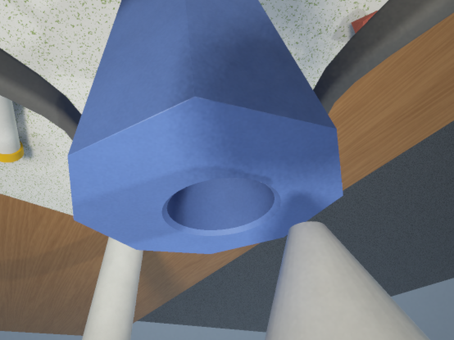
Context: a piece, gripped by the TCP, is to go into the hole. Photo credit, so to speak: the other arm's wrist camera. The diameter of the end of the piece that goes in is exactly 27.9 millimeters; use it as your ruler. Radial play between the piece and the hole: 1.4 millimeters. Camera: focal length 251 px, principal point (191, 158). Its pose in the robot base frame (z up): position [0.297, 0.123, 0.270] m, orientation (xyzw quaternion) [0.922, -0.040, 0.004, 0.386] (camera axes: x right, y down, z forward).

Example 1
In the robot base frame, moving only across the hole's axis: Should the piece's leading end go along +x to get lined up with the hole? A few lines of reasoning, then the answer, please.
Move right ≈ -18.4 mm, along [0.97, 0.23, 0.01]
Move to the far side ≈ 11.9 mm, along [0.23, -0.97, -0.09]
x: -18.4 × 0.97 + 11.9 × 0.23 = -15.1 mm
Answer: no
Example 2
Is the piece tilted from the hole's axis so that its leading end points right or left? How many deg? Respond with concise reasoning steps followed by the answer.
Leading end at (306, 229)
10 mm back along its center line: (322, 283)
If it were straight, that would be at (326, 283)
The difference has a component of 4.4 px left
At about 6.08 px/mm, that's 4.4 / 6.08 = 0.7 mm
Its rear end leans asin(0.7 / 10) = 4° that way, so its leading end points right
Answer: 4° right
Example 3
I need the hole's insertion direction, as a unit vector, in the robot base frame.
[-0.01, 0.09, -1.00]
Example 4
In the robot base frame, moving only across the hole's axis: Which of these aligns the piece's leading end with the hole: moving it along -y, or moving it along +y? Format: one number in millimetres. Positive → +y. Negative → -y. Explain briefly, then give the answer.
Move right ≈ -18.4 mm, along [0.97, 0.23, 0.01]
Move to the far side ≈ 11.9 mm, along [0.23, -0.97, -0.09]
y: -18.4 × 0.23 + 11.9 × -0.97 = -15.8 mm
Answer: -15.8
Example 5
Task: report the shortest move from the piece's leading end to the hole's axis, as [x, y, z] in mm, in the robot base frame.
[-15.2, -15.7, -1.2]
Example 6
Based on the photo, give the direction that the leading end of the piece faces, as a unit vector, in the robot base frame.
[0.07, 0.06, -1.00]
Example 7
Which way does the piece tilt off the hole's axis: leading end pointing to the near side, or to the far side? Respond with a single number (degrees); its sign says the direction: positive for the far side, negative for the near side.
3
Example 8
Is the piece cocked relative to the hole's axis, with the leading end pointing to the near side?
no
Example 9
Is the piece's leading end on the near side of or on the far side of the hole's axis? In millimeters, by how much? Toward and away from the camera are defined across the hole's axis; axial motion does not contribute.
11.9 mm to the near side
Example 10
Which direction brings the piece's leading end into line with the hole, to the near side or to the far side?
far side
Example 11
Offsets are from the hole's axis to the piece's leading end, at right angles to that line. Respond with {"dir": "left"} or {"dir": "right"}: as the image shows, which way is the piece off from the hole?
{"dir": "right"}
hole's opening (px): (220, 212)
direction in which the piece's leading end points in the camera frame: [0.03, -0.75, 0.66]
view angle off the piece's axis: 66°
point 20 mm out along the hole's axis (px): (231, 289)
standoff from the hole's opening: 13.5 mm
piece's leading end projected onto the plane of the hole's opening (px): (287, 175)
